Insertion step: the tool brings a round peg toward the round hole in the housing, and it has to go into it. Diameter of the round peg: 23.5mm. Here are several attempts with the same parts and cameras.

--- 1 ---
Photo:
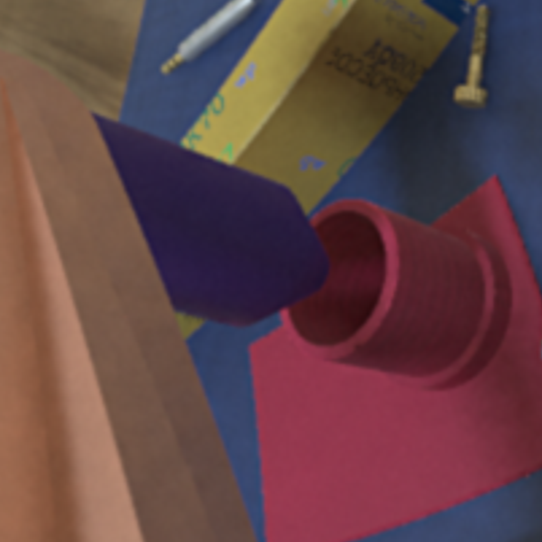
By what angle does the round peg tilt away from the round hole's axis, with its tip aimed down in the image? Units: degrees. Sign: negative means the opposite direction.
0
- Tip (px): (312, 271)
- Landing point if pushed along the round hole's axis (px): (334, 278)

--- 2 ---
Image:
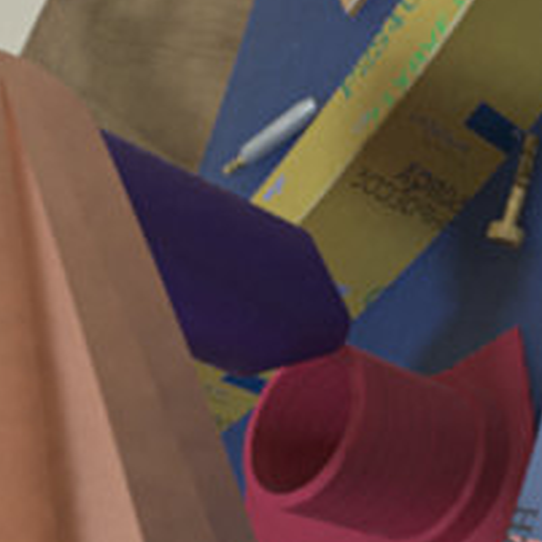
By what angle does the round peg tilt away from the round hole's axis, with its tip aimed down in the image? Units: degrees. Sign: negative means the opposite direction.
0
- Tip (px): (334, 331)
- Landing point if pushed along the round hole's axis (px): (344, 335)

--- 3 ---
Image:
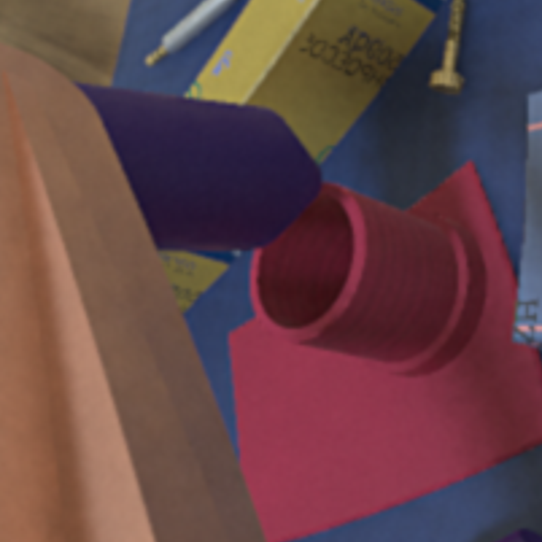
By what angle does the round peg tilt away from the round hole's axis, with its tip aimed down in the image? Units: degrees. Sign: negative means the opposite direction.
-12
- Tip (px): (306, 180)
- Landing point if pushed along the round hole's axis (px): (311, 182)
